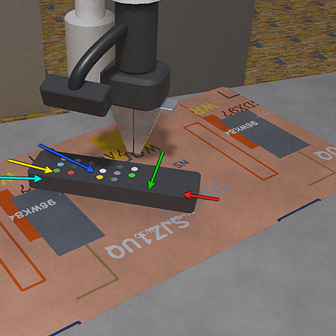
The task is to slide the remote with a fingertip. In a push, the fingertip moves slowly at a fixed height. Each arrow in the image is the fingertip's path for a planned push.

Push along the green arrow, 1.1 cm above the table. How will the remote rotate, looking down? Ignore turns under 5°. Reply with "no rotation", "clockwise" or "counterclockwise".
clockwise

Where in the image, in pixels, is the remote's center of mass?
(113, 179)
